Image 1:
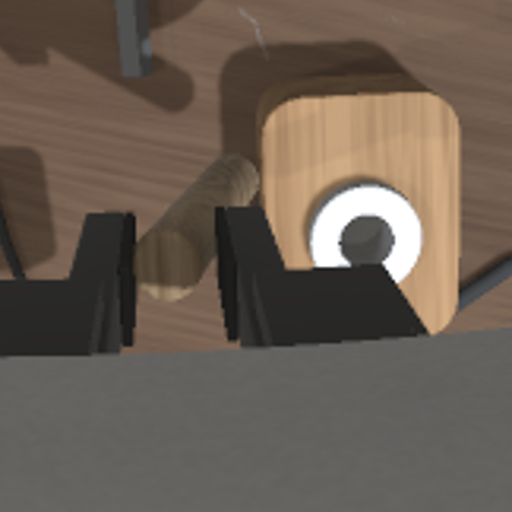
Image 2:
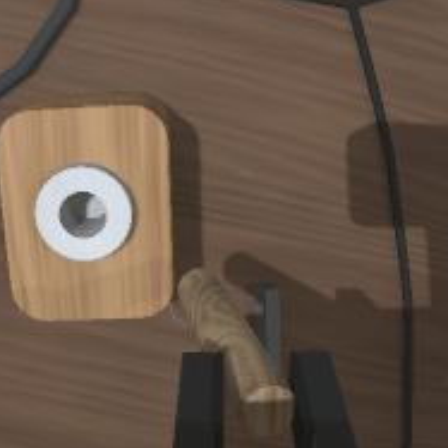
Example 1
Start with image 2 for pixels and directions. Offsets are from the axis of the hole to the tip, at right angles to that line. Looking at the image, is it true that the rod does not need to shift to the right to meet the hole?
Yes

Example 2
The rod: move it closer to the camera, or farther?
Closer

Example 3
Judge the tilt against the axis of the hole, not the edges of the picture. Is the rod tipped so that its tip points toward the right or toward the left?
Its tip points toward the left.
